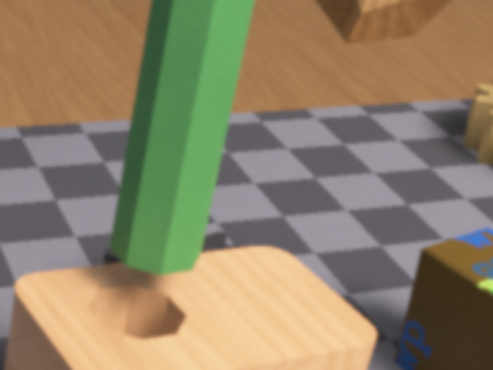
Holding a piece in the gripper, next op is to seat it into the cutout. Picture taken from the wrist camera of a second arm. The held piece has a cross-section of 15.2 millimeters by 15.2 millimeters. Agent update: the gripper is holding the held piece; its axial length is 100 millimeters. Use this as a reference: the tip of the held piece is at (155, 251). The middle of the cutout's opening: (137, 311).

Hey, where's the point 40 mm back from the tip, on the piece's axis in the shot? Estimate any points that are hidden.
(196, 36)
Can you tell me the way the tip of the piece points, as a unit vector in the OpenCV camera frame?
[-0.17, 0.88, 0.45]
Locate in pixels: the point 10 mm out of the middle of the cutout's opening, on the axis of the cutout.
(146, 261)
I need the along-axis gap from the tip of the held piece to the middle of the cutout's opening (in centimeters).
0.76 cm
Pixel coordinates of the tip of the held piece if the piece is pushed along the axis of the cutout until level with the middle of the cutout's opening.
(148, 288)
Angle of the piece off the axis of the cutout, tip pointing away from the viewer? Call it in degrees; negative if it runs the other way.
0
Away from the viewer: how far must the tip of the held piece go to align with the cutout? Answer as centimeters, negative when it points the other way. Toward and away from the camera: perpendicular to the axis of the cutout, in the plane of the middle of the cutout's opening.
-0.87
